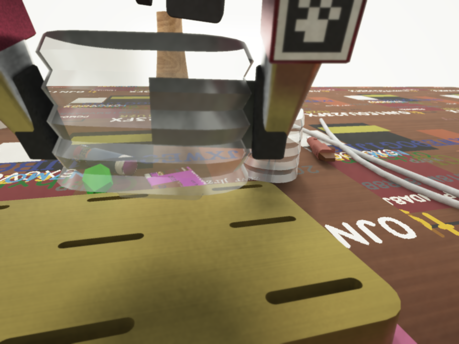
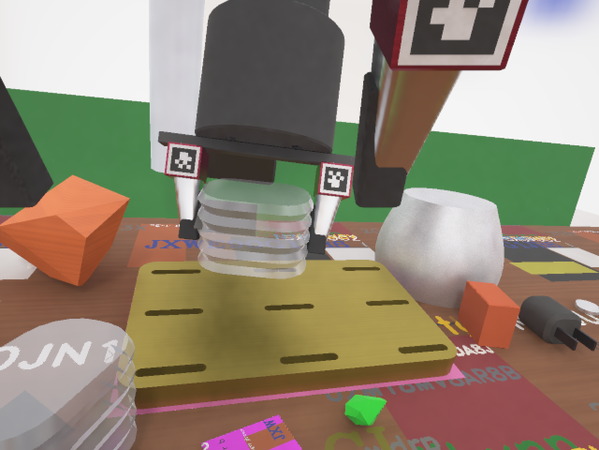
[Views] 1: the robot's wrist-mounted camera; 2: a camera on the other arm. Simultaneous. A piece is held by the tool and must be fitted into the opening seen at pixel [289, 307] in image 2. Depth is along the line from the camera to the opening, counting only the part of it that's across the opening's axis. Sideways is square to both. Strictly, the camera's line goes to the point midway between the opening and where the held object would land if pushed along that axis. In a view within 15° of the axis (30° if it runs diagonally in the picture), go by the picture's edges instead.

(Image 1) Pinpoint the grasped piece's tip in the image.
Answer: (160, 196)

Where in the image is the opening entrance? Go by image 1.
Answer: (102, 240)

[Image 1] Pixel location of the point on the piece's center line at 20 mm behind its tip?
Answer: (157, 137)

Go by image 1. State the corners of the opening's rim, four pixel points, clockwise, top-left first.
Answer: (61, 241), (143, 232), (142, 239), (56, 249)

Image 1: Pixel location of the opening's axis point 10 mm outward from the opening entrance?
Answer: (98, 215)

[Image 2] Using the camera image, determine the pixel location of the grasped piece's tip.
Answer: (252, 271)

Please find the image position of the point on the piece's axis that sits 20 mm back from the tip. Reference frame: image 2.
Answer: (254, 239)

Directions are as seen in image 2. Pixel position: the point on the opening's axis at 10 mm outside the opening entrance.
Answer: (291, 292)

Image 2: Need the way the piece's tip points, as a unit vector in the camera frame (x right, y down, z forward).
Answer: [-0.11, 0.91, 0.39]

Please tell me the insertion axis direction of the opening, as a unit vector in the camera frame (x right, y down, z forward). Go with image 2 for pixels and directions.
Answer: [-0.13, 0.91, 0.39]

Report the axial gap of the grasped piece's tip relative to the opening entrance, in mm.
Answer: 18.7

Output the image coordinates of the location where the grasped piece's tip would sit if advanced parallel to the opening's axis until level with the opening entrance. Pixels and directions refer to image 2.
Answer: (249, 300)

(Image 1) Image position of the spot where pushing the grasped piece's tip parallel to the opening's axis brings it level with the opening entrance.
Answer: (164, 244)

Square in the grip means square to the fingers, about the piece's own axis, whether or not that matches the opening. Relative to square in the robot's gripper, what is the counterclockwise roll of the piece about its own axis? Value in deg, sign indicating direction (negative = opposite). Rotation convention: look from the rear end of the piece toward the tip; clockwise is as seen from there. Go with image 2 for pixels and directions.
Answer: -2

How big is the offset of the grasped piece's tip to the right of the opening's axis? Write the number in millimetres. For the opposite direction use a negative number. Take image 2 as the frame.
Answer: -23.2

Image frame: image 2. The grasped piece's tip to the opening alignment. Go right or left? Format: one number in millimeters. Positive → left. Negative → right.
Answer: -23.2

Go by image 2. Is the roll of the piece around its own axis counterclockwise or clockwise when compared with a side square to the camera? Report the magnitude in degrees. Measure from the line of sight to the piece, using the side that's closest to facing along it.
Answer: 5 deg clockwise

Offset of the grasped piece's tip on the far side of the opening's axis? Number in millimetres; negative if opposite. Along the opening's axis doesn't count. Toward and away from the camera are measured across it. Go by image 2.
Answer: 2.4

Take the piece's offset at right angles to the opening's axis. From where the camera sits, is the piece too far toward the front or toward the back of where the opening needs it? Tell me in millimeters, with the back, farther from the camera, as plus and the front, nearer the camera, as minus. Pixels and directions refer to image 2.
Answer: +2.4 mm

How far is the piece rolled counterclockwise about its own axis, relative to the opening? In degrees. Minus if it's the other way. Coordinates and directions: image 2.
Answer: -16

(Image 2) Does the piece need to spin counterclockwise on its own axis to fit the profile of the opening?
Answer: yes

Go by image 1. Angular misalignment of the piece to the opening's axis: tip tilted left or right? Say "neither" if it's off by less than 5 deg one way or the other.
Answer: neither

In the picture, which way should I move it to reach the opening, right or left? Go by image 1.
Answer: left

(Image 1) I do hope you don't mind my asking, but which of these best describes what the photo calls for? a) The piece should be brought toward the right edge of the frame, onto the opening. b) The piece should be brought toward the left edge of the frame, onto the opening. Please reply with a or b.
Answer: b
